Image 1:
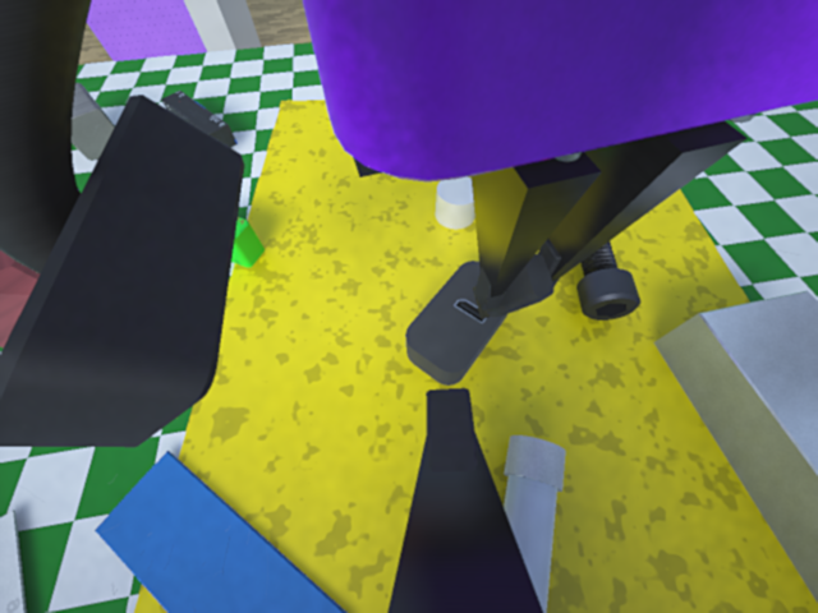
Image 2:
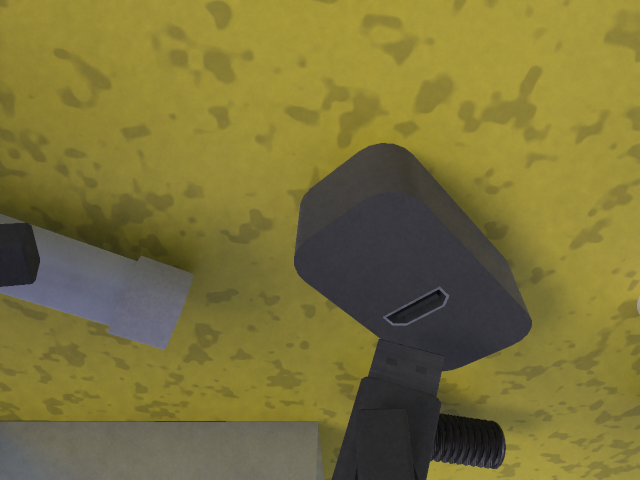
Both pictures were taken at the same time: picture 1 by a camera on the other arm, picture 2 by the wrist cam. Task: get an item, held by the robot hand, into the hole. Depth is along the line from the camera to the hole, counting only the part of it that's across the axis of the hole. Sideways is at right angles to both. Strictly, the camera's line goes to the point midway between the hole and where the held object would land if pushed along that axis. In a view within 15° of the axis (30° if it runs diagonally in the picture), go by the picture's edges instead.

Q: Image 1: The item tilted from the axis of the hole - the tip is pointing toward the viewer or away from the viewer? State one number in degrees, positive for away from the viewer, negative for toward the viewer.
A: 7

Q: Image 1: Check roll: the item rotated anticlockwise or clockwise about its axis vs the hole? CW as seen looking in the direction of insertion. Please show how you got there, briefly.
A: Across its tip, its midline runs from (476, 287) to (485, 318)
Matched to the hole, that would run from (469, 291) to (492, 314)
So it's rolled about 36° clockwise
Final answer: clockwise

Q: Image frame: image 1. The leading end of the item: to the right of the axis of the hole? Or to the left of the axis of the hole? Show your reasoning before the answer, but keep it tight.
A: Tip at (480, 302), hole at (471, 310)
Gap along the axis ≈ 9.8 mm
Pushed straight in, it lands at (477, 313)
Its miss has a component of 6.7 px to the right
Scale that way ≈ 2.23 px/mm
Offset = 6.7 / 2.23 = 3.0 mm
Final answer: right

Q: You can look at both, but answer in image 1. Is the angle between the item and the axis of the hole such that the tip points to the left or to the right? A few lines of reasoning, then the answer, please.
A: Tip at (480, 302)
30 mm back along its center line: (526, 281)
If it were straight, that would be at (495, 259)
The difference has a component of 36.2 px to the right
At about 2.94 px/mm, that's 36.2 / 2.94 = 12.3 mm
Its rear end leans asin(12.3 / 30) = 24° that way, so its tip points to the left
Final answer: left

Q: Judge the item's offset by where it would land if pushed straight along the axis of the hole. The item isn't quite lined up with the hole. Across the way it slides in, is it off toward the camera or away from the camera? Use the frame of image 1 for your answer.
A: toward

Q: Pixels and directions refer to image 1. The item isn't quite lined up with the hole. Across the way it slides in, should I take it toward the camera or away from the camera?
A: away
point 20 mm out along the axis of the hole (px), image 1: (478, 286)
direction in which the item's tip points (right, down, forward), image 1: [-0.33, 0.24, 0.91]
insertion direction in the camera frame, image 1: [0.02, 0.50, 0.87]
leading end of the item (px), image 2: (411, 350)
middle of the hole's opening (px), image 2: (417, 309)
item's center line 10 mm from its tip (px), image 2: (399, 396)
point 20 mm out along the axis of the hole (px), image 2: (431, 388)
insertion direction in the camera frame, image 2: [0.02, -0.65, 0.76]
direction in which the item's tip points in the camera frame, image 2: [0.32, -0.81, 0.49]
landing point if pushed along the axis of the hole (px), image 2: (406, 314)
